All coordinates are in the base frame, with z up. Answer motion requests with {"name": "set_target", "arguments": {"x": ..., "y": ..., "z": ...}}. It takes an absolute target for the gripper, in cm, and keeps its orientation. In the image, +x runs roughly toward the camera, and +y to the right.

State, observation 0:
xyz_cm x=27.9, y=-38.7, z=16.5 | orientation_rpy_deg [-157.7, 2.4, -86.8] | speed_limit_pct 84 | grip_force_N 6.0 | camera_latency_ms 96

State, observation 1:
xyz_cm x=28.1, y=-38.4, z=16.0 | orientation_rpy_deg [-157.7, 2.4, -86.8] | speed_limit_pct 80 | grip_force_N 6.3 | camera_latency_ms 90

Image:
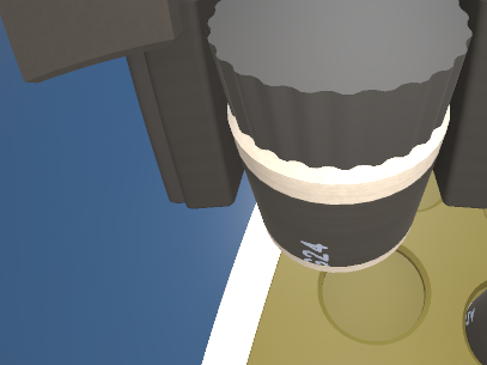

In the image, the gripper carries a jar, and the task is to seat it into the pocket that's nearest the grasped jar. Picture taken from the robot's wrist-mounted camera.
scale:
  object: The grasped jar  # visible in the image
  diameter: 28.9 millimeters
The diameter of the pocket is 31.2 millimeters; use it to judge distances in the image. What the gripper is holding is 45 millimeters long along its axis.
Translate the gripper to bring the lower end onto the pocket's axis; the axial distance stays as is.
{"name": "set_target", "arguments": {"x": 28.2, "y": -37.1, "z": 16.0}}

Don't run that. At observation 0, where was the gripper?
x=27.9, y=-38.7, z=16.5

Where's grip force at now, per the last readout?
6.3 N
